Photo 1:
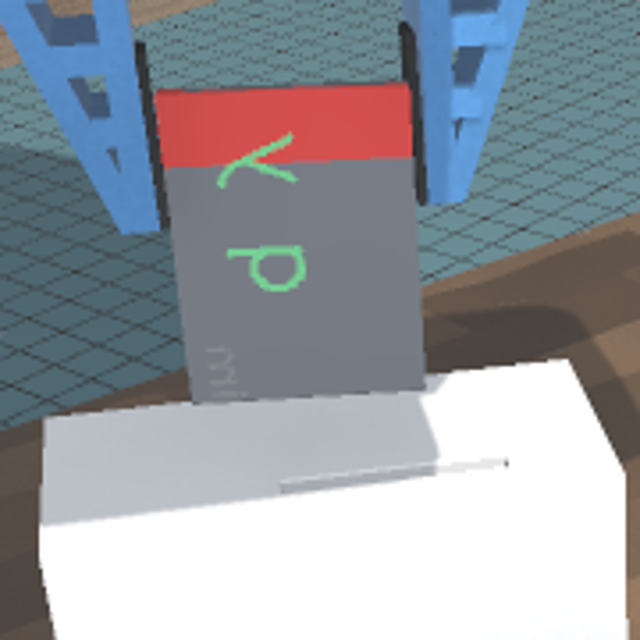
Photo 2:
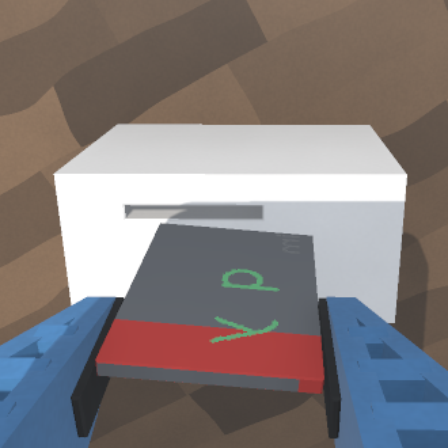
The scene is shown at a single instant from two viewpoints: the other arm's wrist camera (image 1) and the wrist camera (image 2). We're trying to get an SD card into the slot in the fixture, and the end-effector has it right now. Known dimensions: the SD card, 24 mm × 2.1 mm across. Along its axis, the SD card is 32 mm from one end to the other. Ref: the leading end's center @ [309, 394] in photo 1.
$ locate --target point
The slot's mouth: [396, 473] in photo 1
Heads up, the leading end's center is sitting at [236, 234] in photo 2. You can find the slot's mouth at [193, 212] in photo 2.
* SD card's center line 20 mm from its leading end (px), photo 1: [293, 207]
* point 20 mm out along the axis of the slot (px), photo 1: [383, 304]
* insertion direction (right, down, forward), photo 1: [0.00, 0.85, 0.53]
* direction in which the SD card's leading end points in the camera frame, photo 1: [0.00, 0.89, 0.46]
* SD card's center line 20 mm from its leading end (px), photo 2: [222, 310]
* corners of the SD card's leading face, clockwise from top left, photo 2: [160, 222], [312, 235], [311, 246], [160, 234]
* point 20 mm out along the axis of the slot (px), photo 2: [173, 263]
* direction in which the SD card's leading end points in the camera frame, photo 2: [0.03, -0.40, 0.92]
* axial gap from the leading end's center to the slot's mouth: 11.0 mm
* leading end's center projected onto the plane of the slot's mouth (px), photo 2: [240, 209]
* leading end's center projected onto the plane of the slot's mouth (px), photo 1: [319, 485]

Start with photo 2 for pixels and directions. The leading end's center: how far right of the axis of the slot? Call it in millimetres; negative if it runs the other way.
7.8

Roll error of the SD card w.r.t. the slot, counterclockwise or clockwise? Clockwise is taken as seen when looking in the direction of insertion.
clockwise

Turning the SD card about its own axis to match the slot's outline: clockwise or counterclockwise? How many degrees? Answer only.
5 deg counterclockwise

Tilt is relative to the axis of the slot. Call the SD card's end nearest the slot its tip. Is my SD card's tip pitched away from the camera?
No.

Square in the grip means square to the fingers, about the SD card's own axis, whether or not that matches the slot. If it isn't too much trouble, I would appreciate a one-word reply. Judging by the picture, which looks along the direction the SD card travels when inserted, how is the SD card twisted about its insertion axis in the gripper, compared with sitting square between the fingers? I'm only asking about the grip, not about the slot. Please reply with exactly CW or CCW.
CW

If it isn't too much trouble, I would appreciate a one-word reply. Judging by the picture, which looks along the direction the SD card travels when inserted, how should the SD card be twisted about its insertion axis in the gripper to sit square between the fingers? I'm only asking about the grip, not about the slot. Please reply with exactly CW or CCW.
CCW

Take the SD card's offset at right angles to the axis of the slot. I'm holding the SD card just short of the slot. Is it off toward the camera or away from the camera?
It's off toward the camera.

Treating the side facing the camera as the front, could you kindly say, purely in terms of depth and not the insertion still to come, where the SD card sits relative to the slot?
In front of it
